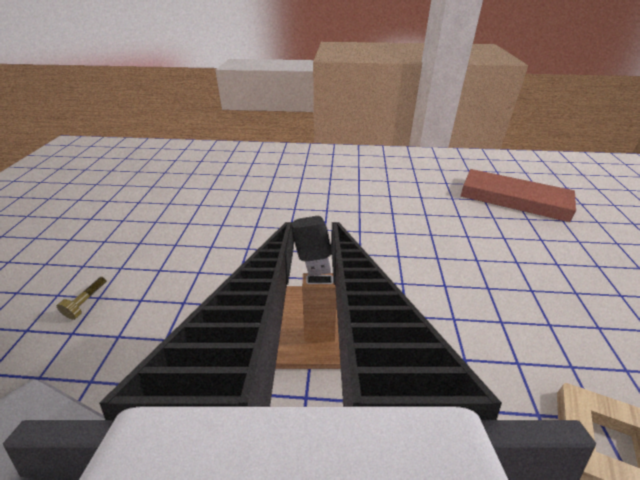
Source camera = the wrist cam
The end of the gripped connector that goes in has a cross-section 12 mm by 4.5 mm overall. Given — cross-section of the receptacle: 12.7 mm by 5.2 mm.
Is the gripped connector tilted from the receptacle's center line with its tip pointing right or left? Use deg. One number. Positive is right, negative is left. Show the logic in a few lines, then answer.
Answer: Tip at (319, 272)
30 mm back along its center line: (308, 225)
If it were straight, that would be at (319, 226)
The difference has a component of 11.5 px left
At about 2.08 px/mm, that's 11.5 / 2.08 = 5.5 mm
Its tail end leans asin(5.5 / 30) = 11° that way, so its tip points right
So: 11
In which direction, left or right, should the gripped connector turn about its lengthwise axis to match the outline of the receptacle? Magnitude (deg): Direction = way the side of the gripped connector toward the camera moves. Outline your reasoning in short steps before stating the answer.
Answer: Across its tip, its midline runs from (308, 273) to (331, 270)
Matched to the receptacle, that would run from (308, 273) to (331, 270)
So it's rolled about 0°
So: 0°
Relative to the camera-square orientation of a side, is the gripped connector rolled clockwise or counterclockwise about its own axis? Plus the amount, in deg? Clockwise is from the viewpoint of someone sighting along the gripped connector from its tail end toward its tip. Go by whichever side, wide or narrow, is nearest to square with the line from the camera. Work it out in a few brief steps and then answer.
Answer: Across its tip, its midline runs from (308, 273) to (331, 270)
Square to the camera, that would run from (308, 275) to (330, 269)
So it's rolled about 9° clockwise
So: Clockwise, 9°
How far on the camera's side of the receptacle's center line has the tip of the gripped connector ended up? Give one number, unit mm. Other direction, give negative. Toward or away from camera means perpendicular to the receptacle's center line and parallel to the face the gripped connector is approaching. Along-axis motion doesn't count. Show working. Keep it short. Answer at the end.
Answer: Tip at (319, 272), receptacle at (319, 279)
Gap along the axis ≈ 2.4 mm
Pushed straight in, it lands at (319, 275)
Its miss has a component of 3.8 px farther from the camera
Scale that way ≈ 1.32 px/mm
Offset = 3.8 / 1.32 = 2.9 mm
So: -2.9
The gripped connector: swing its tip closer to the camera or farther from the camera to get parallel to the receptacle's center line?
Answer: Farther
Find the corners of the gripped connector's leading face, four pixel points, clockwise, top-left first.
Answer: (308, 271), (330, 268), (331, 273), (308, 276)
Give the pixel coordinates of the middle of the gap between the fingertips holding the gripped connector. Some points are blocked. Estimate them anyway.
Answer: (312, 235)
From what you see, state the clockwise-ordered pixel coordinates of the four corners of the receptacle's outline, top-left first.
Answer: (307, 276), (331, 276), (331, 283), (307, 283)
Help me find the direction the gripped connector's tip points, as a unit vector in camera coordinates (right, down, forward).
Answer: [0.19, 0.80, 0.57]
